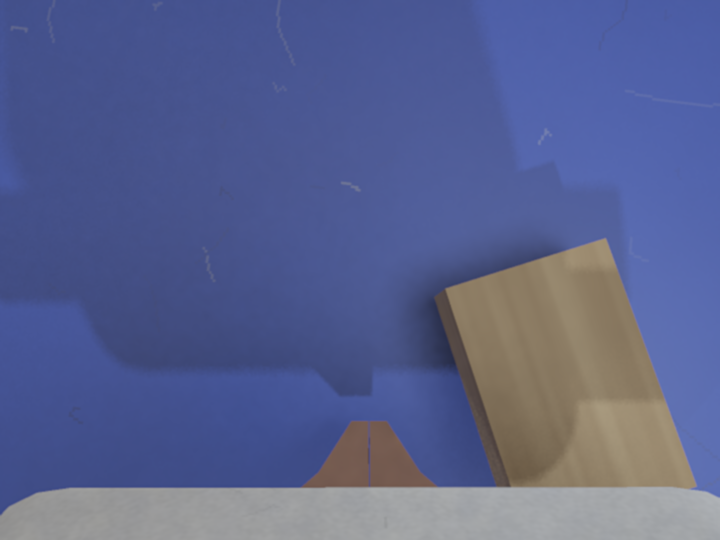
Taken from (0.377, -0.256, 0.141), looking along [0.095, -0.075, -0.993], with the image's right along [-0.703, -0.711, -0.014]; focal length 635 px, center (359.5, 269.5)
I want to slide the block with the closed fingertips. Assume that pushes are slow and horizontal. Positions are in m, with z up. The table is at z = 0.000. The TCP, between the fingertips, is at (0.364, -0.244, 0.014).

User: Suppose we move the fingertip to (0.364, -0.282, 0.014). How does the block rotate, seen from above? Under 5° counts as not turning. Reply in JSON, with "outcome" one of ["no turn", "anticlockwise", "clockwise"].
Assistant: {"outcome": "clockwise"}

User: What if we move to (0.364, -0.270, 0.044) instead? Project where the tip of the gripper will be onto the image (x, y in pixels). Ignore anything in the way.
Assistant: (492, 346)

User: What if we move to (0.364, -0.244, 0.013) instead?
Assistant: (369, 441)

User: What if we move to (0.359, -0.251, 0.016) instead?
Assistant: (415, 432)
